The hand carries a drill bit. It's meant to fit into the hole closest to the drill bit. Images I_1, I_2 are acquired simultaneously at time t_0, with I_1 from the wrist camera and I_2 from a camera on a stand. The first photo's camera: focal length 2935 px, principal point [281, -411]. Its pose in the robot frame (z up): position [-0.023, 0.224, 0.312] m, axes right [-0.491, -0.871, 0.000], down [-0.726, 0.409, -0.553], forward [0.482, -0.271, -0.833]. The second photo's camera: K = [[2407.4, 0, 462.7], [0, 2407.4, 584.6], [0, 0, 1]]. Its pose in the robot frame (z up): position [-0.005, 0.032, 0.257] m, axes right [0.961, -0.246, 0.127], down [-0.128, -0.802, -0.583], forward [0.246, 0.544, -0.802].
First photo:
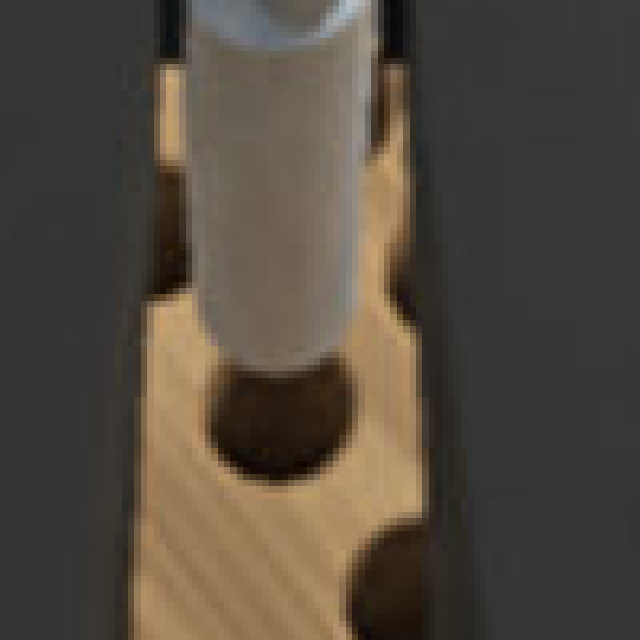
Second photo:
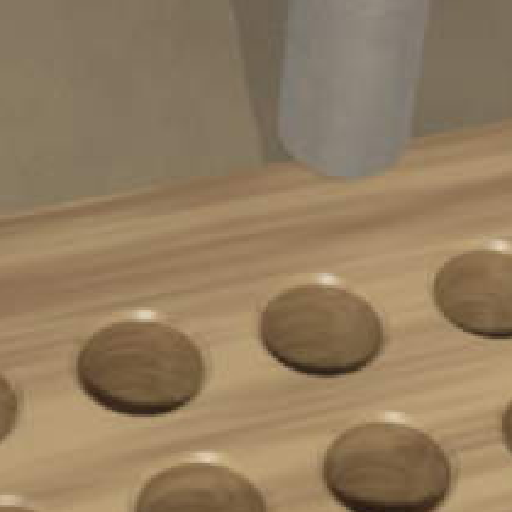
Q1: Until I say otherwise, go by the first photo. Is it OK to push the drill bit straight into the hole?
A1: Yes. It's lined up and straight, so push it straight in.
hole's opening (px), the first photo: [276, 406]
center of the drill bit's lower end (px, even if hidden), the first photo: [276, 298]
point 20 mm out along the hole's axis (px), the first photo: [276, 320]
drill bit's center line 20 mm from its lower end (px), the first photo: [275, 195]
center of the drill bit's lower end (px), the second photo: [342, 140]
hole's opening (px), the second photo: [321, 324]
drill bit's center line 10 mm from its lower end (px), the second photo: [352, 57]
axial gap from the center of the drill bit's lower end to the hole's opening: 2.5 cm
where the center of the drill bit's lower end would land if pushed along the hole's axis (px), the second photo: [320, 324]
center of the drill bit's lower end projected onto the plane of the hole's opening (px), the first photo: [276, 408]
